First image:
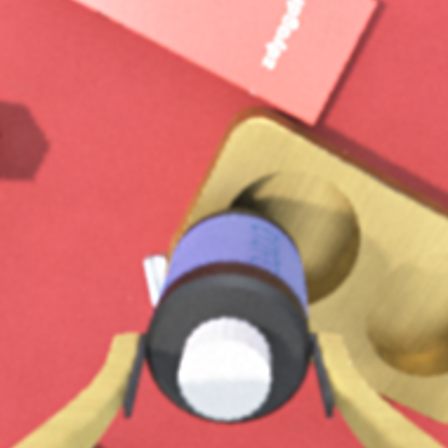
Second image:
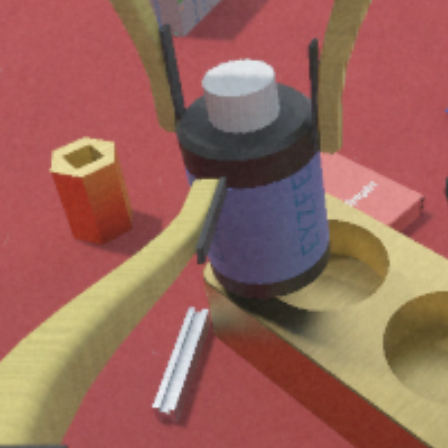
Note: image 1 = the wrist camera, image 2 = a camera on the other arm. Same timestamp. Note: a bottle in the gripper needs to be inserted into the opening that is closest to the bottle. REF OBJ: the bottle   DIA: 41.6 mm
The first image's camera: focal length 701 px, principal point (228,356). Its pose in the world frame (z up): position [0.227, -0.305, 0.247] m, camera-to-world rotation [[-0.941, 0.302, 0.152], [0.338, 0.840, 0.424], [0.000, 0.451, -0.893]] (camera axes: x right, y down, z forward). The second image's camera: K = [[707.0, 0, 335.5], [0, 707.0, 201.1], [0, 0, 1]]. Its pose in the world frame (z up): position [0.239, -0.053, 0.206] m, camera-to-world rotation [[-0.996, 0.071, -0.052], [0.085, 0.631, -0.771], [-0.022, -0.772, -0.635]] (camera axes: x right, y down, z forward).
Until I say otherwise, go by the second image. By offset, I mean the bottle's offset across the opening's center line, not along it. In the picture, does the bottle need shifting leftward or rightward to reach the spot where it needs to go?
It needs shifting rightward.
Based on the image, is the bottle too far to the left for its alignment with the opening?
Yes
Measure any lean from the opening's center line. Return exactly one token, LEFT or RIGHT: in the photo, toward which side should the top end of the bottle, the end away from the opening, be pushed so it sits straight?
RIGHT
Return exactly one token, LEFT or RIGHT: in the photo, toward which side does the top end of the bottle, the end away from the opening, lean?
LEFT
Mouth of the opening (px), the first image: (289,243)
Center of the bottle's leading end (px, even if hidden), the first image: (236,270)
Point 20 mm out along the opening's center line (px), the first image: (294,263)
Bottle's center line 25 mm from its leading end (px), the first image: (233,301)
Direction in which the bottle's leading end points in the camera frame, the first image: [0.05, -0.46, 0.88]
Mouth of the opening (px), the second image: (324,261)
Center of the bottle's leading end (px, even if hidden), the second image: (271,258)
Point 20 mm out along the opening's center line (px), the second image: (322,219)
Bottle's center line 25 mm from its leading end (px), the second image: (261,203)
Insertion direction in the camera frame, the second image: [0.02, 0.77, 0.63]
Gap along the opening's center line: 0.0051 m
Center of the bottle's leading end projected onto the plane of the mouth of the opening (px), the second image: (272,268)
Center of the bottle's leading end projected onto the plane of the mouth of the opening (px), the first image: (236,265)
